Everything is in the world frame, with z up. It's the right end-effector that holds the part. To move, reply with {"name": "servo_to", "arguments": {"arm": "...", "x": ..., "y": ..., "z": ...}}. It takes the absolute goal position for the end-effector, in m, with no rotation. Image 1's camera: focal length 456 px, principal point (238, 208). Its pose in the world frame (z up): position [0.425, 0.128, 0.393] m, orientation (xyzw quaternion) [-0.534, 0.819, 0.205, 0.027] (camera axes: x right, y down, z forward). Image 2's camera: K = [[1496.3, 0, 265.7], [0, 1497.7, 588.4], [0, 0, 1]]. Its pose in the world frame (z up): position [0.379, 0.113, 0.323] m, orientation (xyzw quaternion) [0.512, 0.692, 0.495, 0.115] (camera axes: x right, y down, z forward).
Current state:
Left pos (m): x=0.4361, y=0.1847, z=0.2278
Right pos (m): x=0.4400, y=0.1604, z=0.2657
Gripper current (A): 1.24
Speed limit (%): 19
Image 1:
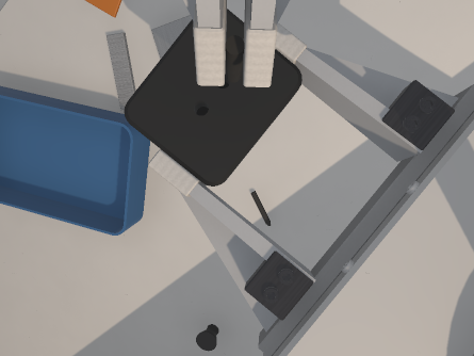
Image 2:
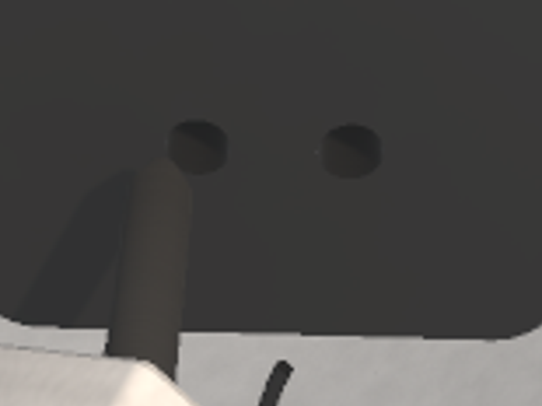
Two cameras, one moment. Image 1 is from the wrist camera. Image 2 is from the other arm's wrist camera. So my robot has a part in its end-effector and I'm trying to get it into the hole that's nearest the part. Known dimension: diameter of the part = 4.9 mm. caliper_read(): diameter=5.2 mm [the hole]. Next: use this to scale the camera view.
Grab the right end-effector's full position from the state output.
x=0.4400, y=0.1604, z=0.2657
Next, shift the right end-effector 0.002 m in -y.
{"name": "servo_to", "arguments": {"arm": "right", "x": 0.4400, "y": 0.1584, "z": 0.2657}}
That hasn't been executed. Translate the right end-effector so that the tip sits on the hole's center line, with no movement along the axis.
{"name": "servo_to", "arguments": {"arm": "right", "x": 0.4416, "y": 0.1636, "z": 0.2667}}
